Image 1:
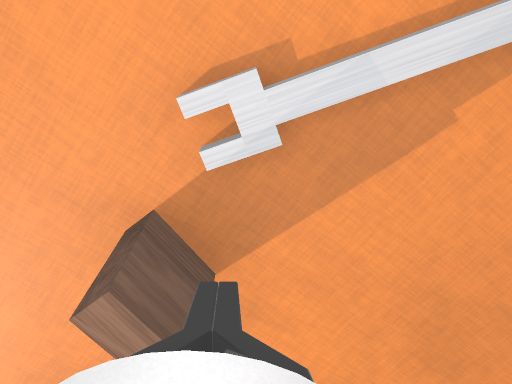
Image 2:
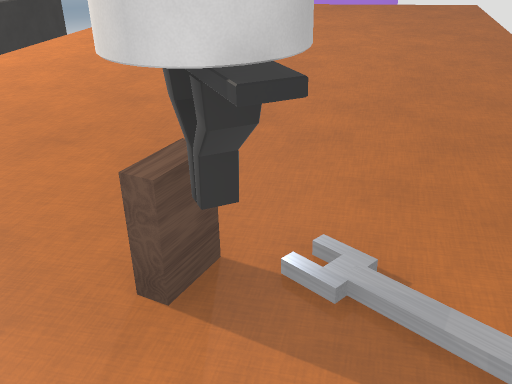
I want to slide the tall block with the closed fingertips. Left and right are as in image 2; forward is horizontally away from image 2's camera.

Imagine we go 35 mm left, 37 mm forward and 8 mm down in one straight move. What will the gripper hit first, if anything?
The tall block
